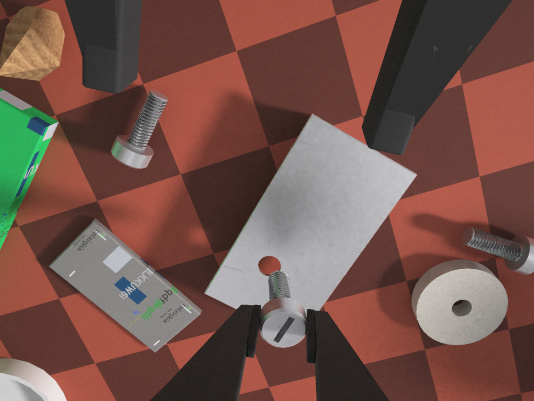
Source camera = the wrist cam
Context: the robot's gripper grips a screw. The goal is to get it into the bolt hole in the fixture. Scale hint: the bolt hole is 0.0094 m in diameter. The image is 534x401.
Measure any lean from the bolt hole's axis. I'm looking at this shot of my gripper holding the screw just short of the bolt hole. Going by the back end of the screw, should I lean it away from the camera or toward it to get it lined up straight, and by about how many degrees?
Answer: Toward the camera, 2°

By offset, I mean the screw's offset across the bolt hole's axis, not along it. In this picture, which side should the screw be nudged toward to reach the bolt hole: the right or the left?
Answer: It should be nudged toward the left.

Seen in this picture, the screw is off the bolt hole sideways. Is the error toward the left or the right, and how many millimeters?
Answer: Toward the right, 4 mm

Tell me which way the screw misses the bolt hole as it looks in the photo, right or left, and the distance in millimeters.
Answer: Right, 4 millimeters

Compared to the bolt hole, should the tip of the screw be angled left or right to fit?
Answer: Right.

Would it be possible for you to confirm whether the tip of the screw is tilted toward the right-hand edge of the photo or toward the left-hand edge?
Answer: It is tilted toward the left-hand edge.

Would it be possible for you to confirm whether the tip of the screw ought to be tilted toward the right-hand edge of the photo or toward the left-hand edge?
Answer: It ought to be tilted toward the right-hand edge.

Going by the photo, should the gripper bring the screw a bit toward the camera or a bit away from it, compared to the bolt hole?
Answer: A bit away from the camera, 4 mm.
